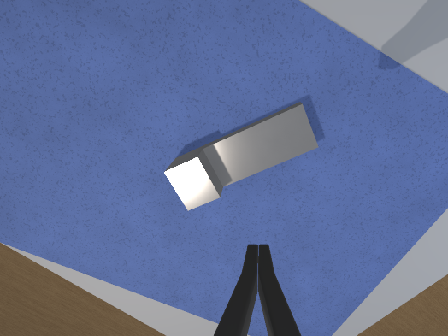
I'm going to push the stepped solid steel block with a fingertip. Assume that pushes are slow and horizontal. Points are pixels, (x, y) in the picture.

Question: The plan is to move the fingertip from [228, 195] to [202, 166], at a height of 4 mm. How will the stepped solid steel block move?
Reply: It slides, and turns clockwise by about 25° (seen from above).
